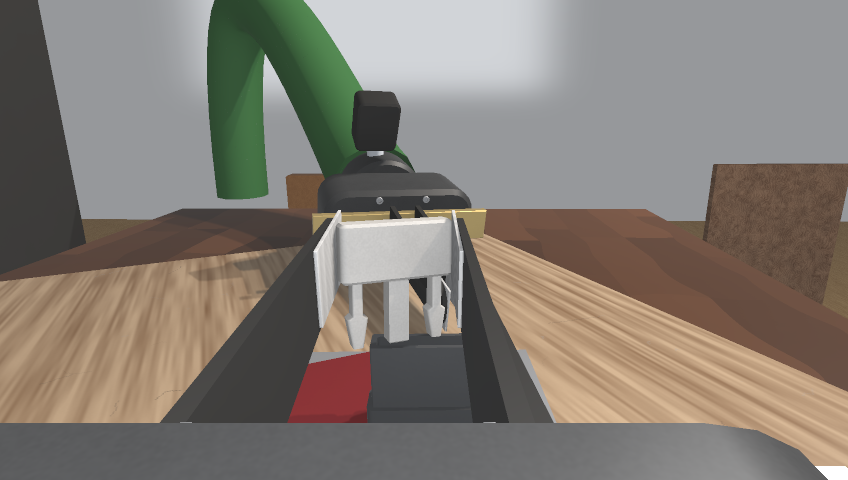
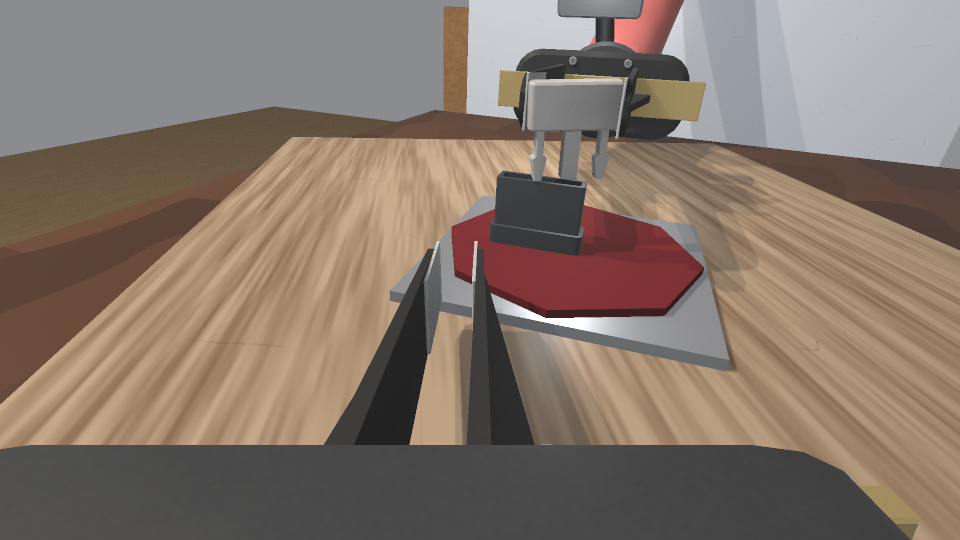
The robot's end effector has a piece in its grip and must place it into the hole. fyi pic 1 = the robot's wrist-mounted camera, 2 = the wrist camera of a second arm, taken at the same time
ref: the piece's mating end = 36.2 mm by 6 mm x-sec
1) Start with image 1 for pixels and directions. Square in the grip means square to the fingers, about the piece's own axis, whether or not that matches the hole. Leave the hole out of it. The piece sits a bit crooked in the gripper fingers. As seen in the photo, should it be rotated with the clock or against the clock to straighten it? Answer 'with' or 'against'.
with
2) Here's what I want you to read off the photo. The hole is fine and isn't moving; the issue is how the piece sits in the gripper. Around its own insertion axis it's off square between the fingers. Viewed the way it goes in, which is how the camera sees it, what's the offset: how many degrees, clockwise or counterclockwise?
22.8 degrees counterclockwise
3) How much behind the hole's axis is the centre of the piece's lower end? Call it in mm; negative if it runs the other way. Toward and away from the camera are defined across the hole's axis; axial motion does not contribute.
-1.7
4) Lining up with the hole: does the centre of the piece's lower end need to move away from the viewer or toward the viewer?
Away
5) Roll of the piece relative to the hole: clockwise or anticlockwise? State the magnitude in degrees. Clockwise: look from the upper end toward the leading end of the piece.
22.8 deg anticlockwise
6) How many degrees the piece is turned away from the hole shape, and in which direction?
22.8° counterclockwise
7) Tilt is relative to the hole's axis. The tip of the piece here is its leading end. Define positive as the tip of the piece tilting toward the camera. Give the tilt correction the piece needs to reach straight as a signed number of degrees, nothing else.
-4.4
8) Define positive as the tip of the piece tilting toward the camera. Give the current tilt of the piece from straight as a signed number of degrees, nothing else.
4.4
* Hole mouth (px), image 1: (428, 340)
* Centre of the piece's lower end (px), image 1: (396, 339)
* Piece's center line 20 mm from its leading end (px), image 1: (396, 285)
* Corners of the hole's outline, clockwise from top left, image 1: (377, 336), (479, 335), (481, 344), (375, 345)
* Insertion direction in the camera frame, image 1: [0.01, 0.97, 0.26]
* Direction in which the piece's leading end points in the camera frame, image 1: [0.00, 0.98, 0.19]
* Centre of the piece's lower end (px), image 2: (567, 177)
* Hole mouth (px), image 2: (541, 178)
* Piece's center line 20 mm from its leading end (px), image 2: (571, 134)
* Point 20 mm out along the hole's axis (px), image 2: (546, 135)
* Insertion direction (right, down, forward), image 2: [-0.04, 0.88, 0.47]
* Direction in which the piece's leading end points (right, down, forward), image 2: [0.00, 0.85, 0.53]
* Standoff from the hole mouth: 1.6 mm
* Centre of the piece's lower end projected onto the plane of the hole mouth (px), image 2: (566, 180)
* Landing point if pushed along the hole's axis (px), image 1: (396, 343)
